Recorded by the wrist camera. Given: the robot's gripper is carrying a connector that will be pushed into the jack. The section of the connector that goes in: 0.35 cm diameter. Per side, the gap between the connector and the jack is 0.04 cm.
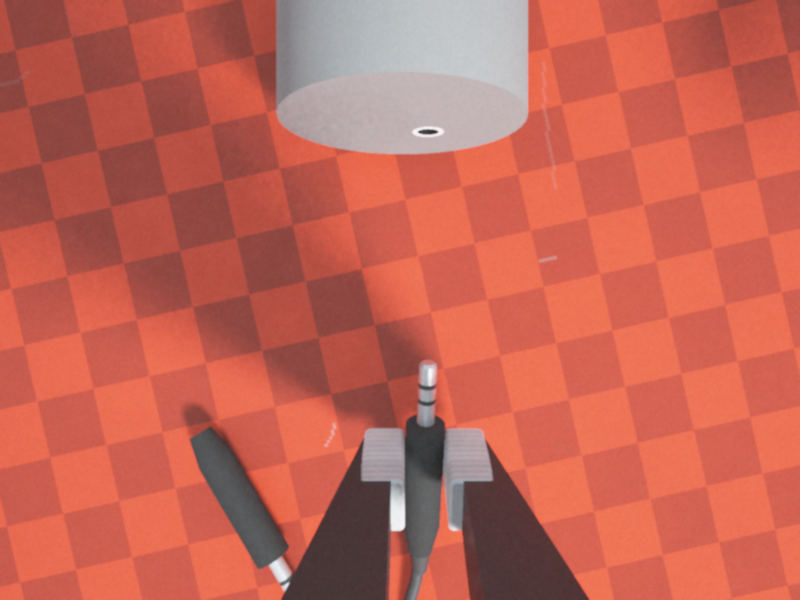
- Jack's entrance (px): [428, 131]
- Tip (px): [428, 362]
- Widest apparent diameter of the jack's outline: 22 px
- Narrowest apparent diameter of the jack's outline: 7 px
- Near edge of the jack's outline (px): [428, 128]
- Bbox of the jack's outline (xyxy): [417, 128, 439, 135]
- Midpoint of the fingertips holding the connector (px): [423, 450]
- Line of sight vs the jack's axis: 73°
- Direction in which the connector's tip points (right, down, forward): [0.02, -0.93, -0.37]

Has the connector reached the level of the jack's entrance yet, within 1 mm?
No
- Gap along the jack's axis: 0.0449 m
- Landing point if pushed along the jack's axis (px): [428, 130]
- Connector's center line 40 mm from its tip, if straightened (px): [428, 568]
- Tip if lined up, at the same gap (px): [427, 362]

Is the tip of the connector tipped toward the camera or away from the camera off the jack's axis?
Toward

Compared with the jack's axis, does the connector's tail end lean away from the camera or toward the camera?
Away

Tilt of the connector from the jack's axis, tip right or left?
Right

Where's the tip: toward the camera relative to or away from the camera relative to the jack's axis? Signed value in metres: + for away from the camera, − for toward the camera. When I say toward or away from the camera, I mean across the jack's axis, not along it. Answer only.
-0.0009
